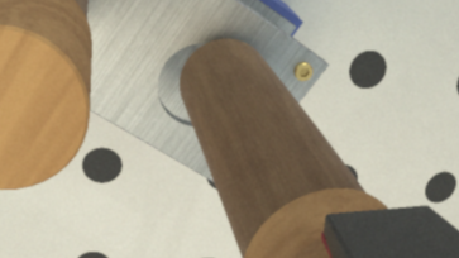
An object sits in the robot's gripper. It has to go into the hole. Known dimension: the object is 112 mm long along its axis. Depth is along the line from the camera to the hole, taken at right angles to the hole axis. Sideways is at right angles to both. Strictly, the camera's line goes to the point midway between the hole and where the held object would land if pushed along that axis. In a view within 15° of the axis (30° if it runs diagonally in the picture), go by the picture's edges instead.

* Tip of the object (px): [224, 82]
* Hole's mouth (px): [202, 86]
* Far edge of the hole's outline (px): [218, 123]
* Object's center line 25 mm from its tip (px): [246, 120]
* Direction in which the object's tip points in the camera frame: [-0.04, -0.45, 0.89]
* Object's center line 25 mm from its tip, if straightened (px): [242, 123]
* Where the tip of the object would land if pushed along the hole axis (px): [222, 77]
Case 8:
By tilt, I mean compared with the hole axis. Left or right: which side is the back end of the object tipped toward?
Right
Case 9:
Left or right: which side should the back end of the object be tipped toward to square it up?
Left
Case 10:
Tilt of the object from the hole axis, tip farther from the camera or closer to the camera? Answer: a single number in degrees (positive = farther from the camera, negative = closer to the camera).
0
